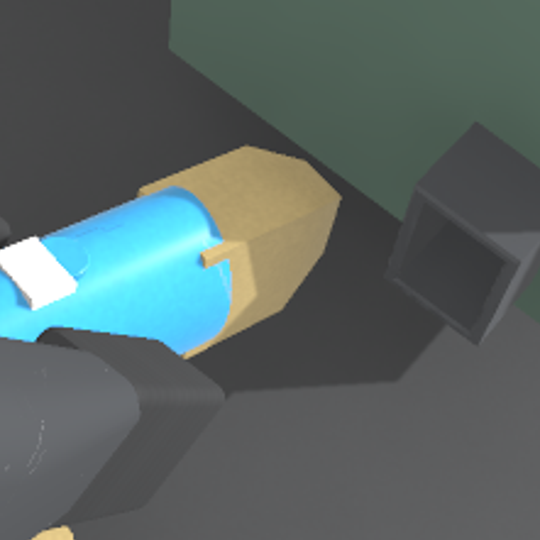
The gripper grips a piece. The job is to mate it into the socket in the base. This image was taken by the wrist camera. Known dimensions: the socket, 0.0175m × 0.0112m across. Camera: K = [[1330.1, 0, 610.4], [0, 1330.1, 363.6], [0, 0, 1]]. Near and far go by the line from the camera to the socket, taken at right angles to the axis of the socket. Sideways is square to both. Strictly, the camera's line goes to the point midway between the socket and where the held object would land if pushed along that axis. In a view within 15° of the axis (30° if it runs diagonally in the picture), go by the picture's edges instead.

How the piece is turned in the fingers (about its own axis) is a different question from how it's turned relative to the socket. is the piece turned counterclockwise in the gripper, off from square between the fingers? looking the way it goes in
yes
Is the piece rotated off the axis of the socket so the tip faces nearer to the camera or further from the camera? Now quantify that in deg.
7° further
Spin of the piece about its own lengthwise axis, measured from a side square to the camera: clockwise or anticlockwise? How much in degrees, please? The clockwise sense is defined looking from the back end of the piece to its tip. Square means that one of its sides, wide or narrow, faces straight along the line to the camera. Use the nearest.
31° anticlockwise
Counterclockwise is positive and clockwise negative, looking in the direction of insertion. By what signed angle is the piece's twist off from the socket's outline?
+4°
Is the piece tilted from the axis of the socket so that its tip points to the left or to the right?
Right
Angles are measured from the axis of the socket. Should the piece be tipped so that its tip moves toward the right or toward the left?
Its tip should move toward the left.
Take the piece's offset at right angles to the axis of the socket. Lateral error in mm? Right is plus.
-16.0 mm
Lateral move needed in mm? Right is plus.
16.0 mm
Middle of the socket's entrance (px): (446, 271)
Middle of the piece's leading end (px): (315, 207)
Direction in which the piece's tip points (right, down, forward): [0.62, -0.43, 0.66]
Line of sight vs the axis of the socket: 59°
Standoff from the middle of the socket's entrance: 2.5 mm
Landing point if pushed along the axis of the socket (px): (328, 194)
